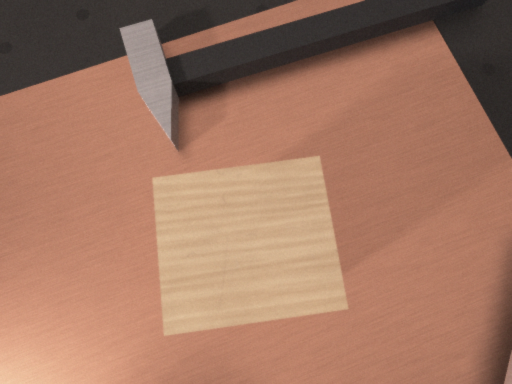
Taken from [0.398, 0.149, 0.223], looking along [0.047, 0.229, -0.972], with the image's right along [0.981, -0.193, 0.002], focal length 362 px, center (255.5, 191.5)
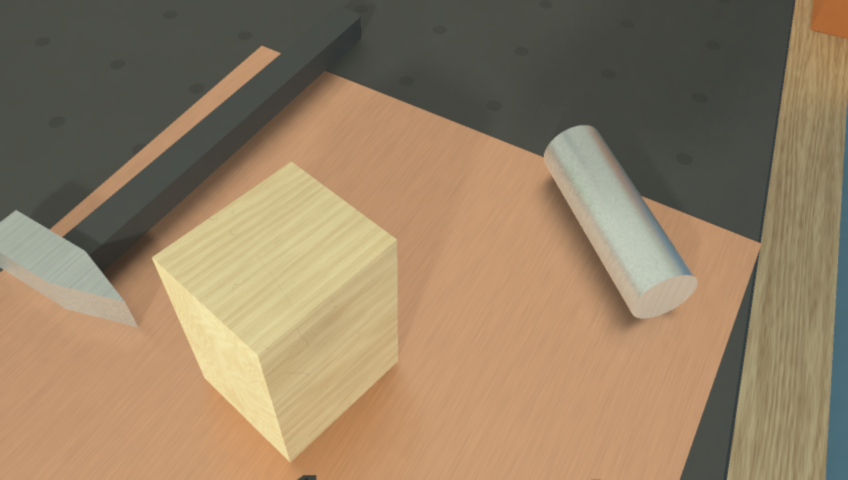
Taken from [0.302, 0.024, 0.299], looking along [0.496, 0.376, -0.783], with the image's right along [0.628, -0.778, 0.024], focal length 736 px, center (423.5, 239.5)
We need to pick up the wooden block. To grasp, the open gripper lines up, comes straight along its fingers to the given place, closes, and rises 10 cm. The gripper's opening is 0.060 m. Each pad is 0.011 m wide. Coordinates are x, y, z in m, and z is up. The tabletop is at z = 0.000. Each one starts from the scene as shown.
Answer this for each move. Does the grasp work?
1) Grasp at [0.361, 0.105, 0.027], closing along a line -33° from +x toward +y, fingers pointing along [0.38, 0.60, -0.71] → No.
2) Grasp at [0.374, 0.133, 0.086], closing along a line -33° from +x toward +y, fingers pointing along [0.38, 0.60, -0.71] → No.
